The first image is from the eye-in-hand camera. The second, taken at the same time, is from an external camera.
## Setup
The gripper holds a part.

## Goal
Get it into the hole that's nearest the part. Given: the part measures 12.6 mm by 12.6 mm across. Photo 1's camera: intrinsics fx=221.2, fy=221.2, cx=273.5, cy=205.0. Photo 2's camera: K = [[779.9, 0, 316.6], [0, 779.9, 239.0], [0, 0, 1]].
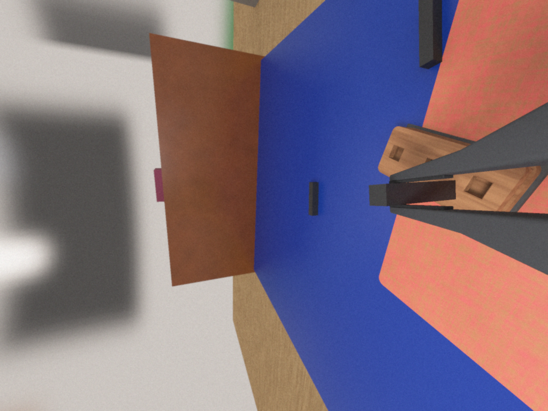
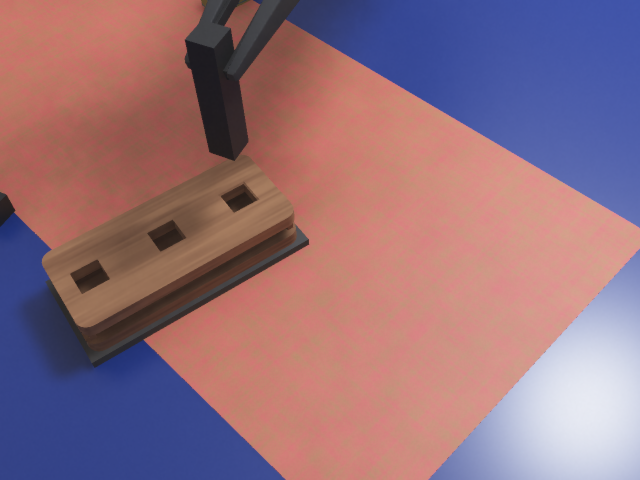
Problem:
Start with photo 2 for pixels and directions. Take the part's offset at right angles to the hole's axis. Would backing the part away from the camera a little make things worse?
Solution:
No

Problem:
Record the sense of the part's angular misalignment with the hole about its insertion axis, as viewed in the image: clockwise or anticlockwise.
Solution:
anticlockwise

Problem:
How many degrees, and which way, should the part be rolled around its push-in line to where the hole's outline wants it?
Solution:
30° clockwise.

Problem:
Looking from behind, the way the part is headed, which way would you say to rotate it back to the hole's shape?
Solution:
Clockwise.
